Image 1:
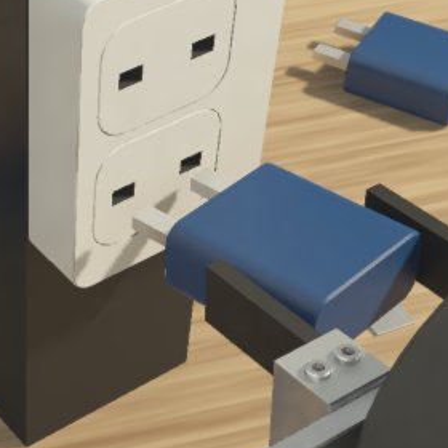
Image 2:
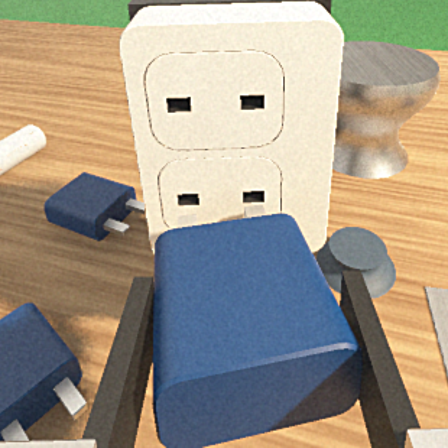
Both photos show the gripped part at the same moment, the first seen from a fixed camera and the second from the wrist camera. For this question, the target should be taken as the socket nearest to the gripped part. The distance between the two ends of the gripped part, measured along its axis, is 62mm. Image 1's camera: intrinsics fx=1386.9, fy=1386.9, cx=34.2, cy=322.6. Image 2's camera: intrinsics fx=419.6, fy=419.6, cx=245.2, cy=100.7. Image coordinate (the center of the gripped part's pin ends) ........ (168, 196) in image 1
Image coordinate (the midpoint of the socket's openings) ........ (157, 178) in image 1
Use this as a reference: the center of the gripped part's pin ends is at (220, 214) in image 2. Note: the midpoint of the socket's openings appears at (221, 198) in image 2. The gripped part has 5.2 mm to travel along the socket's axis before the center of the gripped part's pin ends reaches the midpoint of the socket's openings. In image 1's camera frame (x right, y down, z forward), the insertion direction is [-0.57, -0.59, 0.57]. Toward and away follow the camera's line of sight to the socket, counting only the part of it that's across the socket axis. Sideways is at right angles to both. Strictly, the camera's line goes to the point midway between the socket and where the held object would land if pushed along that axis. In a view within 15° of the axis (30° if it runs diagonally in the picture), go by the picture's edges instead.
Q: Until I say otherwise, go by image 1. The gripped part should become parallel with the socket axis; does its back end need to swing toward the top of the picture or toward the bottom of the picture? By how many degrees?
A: down, 11°
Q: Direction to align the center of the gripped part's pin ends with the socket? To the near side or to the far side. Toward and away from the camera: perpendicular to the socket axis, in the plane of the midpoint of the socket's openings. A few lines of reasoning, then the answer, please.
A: Image 1: leading end at (168, 196), socket at (157, 178)
Image 2: leading end at (220, 214), socket at (221, 198)
Let g be the gap along the axis, d the offset away from image 1's camera, and s the offset downward in image 1
s ≈ 1.8 mm
In image 1 it looks 5.3 mm out along the axis: 0.82 g + 0.58 d = 5.3
In image 2 it looks -0.1 mm across the axis (right is positive): 0.67 d - 0.74 s = -0.1
Solving: g = 5.2 mm, d = 1.8 mm
Final answer: near side
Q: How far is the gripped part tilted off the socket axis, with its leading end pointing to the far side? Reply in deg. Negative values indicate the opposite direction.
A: -1
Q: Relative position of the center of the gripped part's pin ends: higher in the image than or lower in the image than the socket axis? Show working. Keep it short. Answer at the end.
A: Leading end at (168, 196), socket at (157, 178)
Gap along the axis ≈ 5.2 mm
Pushed straight in, it lands at (155, 186)
Its miss has a component of 7.0 px toward the bottom of the picture
Scale that way ≈ 3.92 px/mm
Offset = 7.0 / 3.92 = 1.8 mm
Final answer: lower
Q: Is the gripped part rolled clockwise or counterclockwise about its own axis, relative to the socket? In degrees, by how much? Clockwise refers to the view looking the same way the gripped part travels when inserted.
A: 0°
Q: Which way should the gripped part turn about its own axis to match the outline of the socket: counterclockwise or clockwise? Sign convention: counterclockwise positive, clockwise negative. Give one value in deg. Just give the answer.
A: 0
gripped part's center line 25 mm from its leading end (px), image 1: (244, 235)
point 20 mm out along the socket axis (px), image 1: (207, 220)
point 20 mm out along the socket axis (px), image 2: (220, 242)
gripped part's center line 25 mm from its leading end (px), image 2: (232, 267)
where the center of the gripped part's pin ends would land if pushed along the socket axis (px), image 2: (220, 204)
